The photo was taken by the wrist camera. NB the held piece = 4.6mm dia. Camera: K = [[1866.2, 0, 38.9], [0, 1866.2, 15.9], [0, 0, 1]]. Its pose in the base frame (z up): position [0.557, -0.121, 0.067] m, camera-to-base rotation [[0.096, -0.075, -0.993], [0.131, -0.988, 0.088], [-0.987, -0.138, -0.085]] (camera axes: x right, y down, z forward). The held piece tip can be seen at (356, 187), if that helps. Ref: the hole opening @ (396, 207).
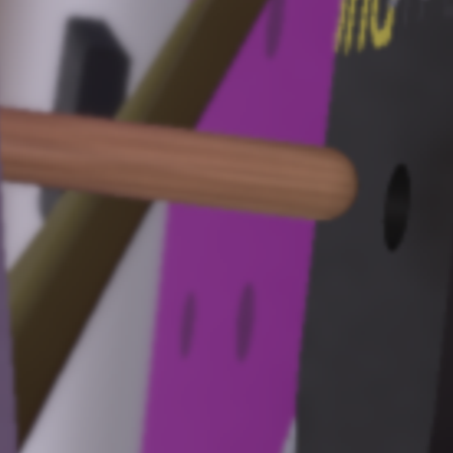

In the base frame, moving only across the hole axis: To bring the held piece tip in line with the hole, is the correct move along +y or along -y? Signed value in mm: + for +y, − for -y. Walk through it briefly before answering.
Move toward the bottom of the picture ≈ 0.9 mm, along [-0.02, -1.00, 0.00]
Move to the far side ≈ -0.8 mm, along [-1.00, 0.02, 0.00]
y: 0.9 × -1.0 + -0.8 × 0.02 = -0.9 mm
Answer: -0.9

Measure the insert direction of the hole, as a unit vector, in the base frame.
[0.00, 0.00, -1.00]

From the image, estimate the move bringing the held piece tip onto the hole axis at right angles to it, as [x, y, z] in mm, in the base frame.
[0.8, -0.9, 0.0]

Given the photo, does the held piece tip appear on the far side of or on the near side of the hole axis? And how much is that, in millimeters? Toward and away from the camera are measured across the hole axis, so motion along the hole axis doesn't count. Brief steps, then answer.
Tip at (356, 187), hole at (396, 207)
Gap along the axis ≈ 2.4 mm
Pushed straight in, it lands at (394, 192)
Its miss has a component of 3.9 px to the far side
Scale that way ≈ 4.63 px/mm
Offset = 3.9 / 4.63 = 0.8 mm
Answer: 0.8 mm to the far side

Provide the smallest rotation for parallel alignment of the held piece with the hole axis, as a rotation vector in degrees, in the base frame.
[-1, -1, 0]

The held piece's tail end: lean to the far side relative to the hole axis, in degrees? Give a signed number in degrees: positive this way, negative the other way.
-1

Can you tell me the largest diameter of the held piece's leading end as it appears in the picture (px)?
34

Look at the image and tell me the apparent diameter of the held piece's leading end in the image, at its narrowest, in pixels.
9

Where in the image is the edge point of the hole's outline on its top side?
(401, 163)

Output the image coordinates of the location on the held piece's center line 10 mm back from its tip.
(198, 168)

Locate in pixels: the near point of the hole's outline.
(409, 209)

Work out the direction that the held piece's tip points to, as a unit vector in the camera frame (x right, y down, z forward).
[0.99, 0.13, 0.10]

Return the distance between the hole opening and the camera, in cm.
11.8 cm

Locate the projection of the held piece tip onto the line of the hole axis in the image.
(358, 202)

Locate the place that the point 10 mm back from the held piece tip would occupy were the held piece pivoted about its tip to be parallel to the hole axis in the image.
(198, 166)
